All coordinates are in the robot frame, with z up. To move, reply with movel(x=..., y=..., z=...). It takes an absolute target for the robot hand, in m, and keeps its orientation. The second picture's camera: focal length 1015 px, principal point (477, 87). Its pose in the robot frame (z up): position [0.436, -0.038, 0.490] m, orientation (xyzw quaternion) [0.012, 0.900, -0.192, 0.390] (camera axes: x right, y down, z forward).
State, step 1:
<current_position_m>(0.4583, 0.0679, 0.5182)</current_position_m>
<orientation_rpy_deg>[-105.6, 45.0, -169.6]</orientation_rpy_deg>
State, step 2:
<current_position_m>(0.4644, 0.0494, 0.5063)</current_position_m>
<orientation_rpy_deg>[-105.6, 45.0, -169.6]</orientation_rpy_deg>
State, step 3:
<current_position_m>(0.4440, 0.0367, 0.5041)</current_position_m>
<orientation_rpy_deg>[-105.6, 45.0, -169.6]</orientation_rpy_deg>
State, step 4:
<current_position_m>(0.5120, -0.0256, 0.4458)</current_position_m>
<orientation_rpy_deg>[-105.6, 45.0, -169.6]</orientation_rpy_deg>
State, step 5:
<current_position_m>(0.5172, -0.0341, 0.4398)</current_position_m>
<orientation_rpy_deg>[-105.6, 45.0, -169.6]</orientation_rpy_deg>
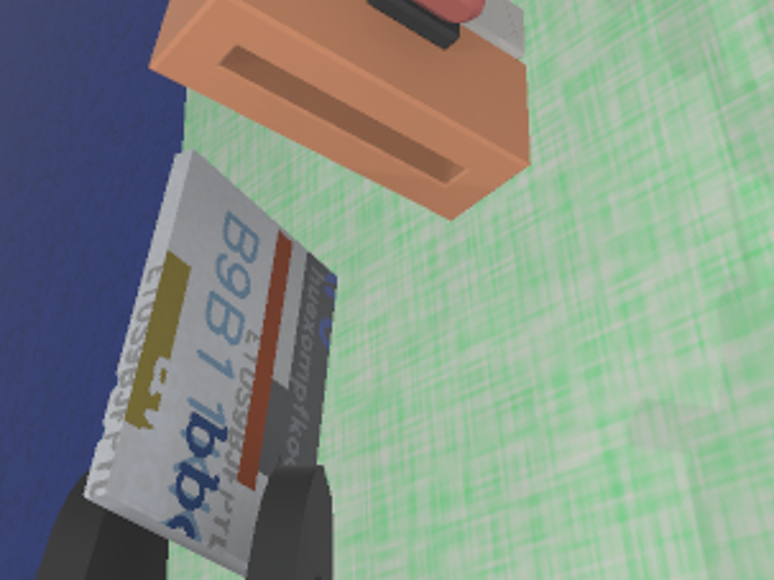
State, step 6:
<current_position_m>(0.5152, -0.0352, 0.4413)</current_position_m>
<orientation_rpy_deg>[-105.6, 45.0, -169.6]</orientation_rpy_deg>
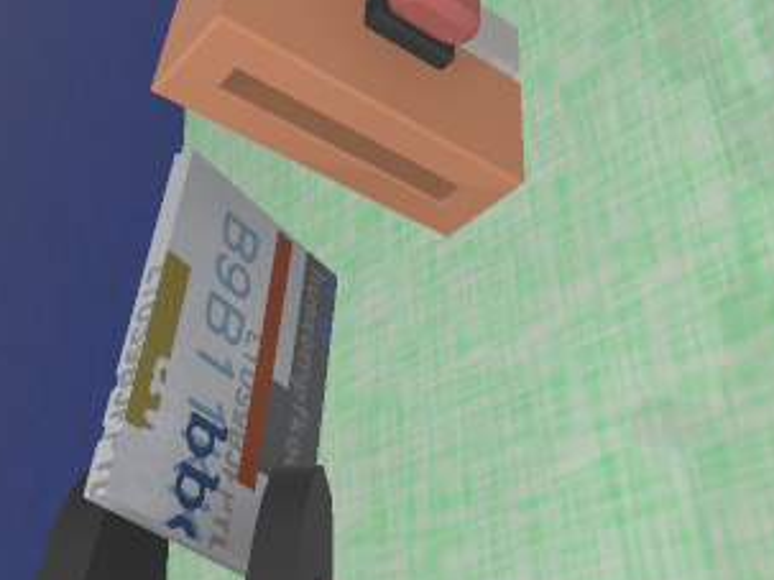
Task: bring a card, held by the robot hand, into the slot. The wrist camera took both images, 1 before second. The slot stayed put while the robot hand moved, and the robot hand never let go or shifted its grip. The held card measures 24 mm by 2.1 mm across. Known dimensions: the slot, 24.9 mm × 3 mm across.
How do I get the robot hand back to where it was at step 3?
movel(x=0.4440, y=0.0367, z=0.5041)
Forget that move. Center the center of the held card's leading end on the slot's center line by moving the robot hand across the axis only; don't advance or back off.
movel(x=0.5014, y=-0.0409, z=0.4425)
